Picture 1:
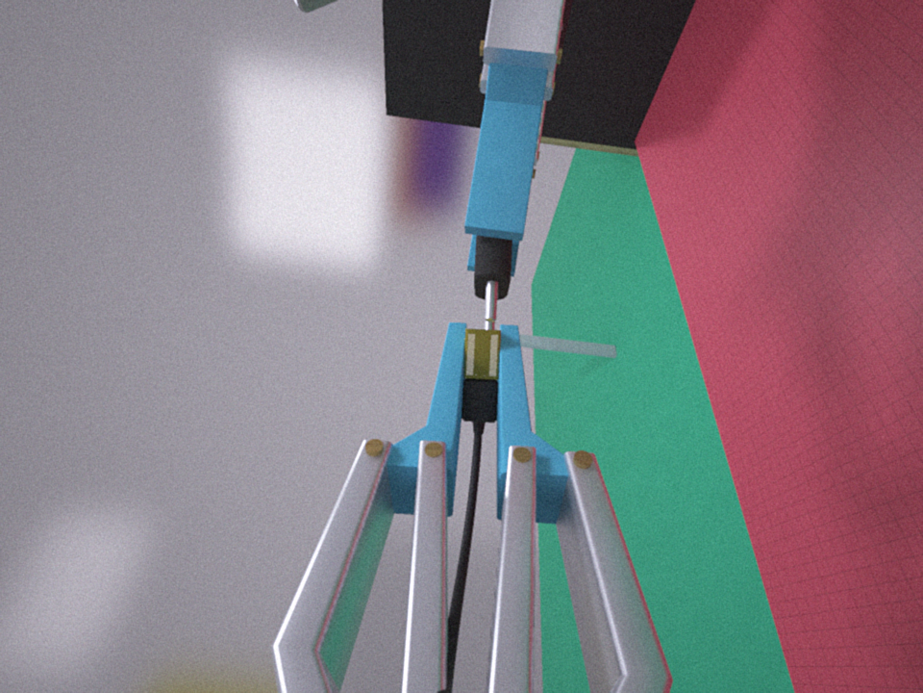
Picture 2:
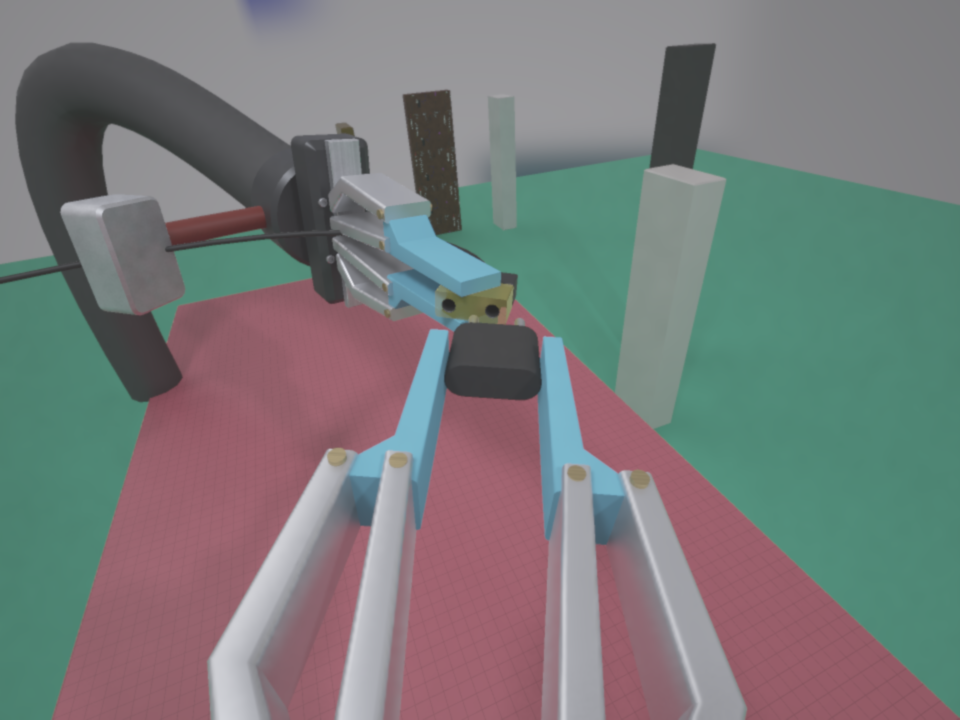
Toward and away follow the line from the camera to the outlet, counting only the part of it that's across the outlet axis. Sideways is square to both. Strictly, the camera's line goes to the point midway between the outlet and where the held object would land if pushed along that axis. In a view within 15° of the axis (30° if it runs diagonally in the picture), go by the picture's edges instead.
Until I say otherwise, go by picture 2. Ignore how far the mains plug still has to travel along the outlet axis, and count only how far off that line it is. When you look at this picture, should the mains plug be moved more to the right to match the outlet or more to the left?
left

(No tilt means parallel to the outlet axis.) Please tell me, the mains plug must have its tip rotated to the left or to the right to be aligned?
To the right.

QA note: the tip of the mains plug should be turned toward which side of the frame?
Right
